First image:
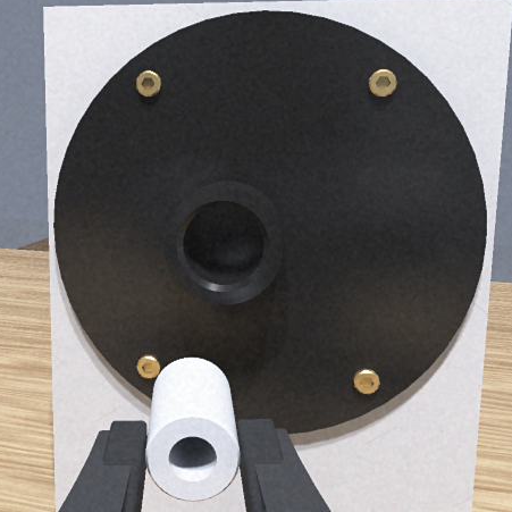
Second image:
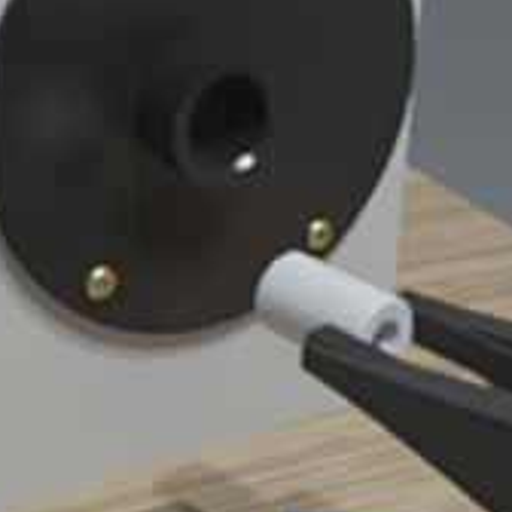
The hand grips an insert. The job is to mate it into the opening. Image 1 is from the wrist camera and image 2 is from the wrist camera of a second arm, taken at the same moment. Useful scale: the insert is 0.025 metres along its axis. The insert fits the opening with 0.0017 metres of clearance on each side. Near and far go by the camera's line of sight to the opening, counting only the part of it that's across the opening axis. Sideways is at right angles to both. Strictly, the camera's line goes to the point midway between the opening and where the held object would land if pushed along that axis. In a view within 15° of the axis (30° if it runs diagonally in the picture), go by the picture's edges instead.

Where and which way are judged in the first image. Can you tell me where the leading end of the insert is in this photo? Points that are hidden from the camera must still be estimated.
(191, 394)
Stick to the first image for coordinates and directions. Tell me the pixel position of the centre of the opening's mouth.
(222, 246)
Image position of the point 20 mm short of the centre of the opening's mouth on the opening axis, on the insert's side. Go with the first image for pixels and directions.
(212, 265)
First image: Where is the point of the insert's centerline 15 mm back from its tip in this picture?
(192, 429)
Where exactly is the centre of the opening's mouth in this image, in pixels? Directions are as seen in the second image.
(232, 123)
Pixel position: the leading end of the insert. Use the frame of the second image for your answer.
(285, 291)
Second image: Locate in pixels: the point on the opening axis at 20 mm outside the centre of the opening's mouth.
(291, 153)
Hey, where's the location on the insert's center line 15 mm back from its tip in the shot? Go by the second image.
(342, 319)
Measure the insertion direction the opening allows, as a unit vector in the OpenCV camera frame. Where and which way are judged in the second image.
[-0.64, -0.22, 0.74]
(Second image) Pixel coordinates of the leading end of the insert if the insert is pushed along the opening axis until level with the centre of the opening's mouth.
(211, 244)
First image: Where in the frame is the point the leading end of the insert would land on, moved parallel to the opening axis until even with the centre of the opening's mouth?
(207, 351)
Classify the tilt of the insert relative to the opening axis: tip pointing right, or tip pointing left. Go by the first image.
left
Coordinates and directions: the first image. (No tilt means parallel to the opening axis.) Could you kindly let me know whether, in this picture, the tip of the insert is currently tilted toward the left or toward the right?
The tip is tilted toward the left.
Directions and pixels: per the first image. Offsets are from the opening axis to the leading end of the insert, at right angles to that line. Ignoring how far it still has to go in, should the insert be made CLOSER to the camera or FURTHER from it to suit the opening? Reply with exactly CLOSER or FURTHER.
CLOSER
